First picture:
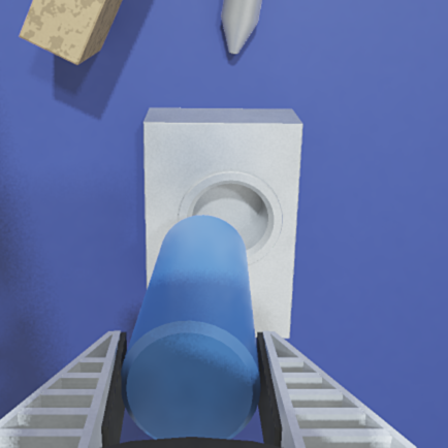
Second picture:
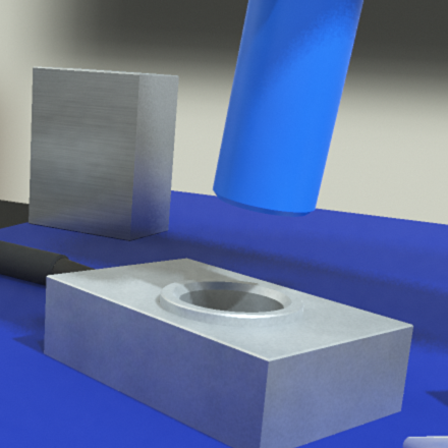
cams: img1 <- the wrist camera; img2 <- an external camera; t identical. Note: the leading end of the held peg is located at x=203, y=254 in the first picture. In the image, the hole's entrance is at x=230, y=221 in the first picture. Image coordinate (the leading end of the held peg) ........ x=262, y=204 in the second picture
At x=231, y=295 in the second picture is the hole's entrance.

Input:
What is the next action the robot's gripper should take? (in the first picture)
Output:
Tilt the held peg's rear end 6° away from the camera, pivoting on its tip. Move the held peg 10.6 mm right. Then guide it straight in.
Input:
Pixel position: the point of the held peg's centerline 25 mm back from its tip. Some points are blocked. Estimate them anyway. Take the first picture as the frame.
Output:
x=200, y=285
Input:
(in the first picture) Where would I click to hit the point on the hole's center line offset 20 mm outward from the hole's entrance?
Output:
x=233, y=244
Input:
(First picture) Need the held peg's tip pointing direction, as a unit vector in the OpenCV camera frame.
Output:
[0.06, -0.17, 0.98]
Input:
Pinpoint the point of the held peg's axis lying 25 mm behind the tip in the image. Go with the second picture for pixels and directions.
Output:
x=280, y=116
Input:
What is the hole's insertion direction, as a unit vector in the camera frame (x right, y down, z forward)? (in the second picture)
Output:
[-0.06, 0.96, 0.26]
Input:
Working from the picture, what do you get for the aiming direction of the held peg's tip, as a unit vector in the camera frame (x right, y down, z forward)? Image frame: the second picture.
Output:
[-0.16, 0.94, 0.31]
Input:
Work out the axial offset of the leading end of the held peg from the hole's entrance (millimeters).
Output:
25.6
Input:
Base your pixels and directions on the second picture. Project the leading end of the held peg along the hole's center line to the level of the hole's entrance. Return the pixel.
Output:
x=254, y=290
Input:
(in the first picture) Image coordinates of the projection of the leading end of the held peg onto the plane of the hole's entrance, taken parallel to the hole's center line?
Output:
x=203, y=224
